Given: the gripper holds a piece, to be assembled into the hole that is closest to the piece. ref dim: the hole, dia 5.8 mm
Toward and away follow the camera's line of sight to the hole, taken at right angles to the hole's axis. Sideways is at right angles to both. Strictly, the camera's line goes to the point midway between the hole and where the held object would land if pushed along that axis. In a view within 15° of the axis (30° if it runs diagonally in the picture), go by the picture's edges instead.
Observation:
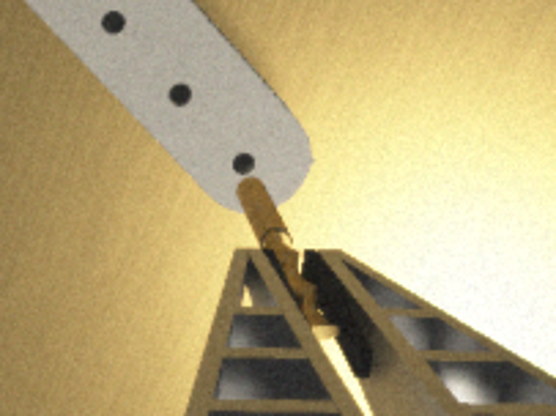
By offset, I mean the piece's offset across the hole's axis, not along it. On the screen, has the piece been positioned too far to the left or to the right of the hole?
It has been positioned too far to the right.
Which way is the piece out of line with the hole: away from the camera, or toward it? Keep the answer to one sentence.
It is out of line toward the camera.
